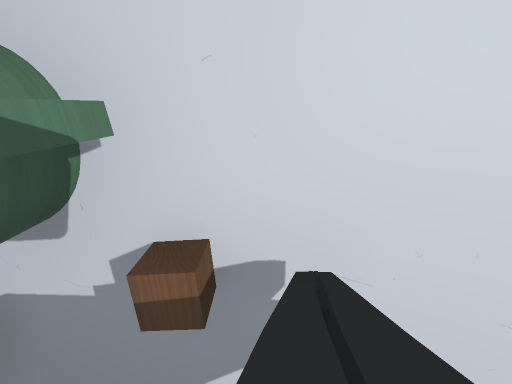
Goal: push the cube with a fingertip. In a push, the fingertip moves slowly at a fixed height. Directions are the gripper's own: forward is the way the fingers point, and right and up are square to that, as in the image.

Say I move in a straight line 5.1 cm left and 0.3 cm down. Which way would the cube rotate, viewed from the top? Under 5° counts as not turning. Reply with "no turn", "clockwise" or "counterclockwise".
no turn

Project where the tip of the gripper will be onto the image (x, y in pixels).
[193, 288]

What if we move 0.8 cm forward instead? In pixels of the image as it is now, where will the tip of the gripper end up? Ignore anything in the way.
[309, 273]

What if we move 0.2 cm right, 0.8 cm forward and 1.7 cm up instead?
[317, 239]

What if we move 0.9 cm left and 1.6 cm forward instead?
[287, 263]
